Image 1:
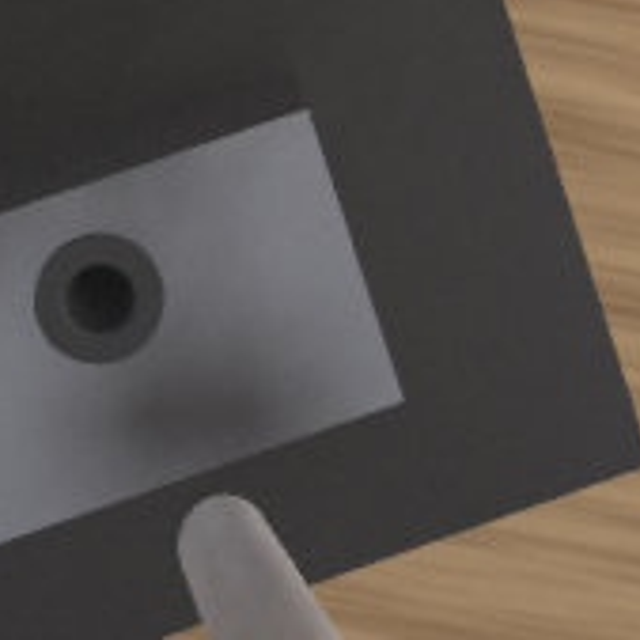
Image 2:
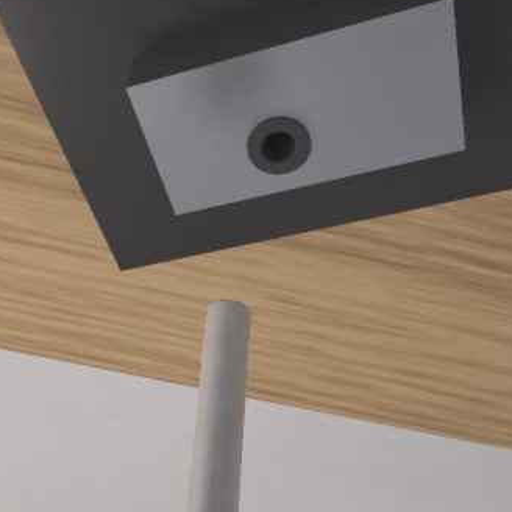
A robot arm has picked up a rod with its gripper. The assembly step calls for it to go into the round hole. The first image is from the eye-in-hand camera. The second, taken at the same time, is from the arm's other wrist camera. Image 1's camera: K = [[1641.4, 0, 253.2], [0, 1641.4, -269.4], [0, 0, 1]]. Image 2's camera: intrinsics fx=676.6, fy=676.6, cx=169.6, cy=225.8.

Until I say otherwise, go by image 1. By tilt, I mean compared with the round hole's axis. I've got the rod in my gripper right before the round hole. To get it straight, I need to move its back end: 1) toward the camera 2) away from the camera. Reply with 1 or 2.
2
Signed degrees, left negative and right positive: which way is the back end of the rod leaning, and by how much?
+4°
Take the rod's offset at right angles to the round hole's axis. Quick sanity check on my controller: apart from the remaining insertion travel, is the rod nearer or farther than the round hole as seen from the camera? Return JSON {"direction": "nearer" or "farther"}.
{"direction": "nearer"}
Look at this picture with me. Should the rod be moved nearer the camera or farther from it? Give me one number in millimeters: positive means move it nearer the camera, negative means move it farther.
-1.3 mm
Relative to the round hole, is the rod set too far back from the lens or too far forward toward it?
Too far forward toward the lens, 1.3 mm.
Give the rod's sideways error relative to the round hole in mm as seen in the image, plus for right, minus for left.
+15.4 mm
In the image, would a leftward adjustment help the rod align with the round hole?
Yes
